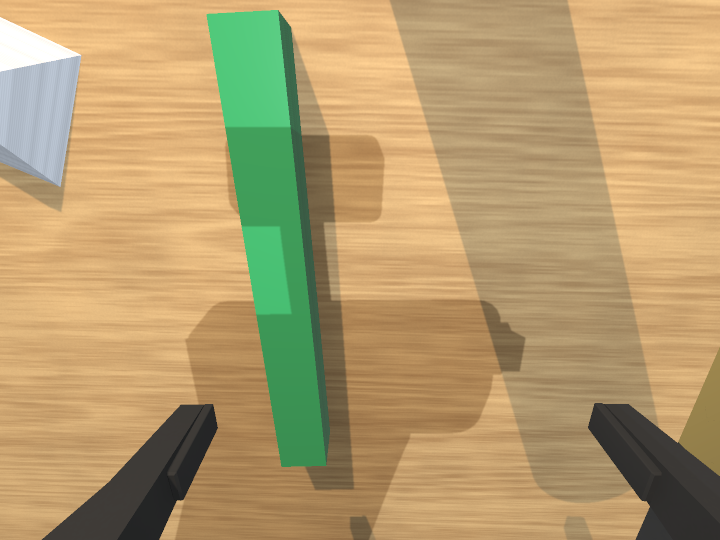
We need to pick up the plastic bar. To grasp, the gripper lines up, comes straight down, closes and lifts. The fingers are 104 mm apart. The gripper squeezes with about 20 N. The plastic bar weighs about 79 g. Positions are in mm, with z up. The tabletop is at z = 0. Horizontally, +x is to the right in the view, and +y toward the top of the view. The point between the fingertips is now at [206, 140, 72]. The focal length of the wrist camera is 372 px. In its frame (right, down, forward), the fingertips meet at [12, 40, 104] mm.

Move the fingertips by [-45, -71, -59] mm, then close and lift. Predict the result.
It's held firmly, and lifts cleanly.

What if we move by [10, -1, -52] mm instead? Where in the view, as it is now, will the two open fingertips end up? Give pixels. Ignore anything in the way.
[286, 326] and [541, 324]

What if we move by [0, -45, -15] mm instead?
[249, 483] and [538, 483]

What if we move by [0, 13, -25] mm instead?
[238, 330] and [555, 328]

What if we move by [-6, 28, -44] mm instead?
[233, 266] and [521, 264]
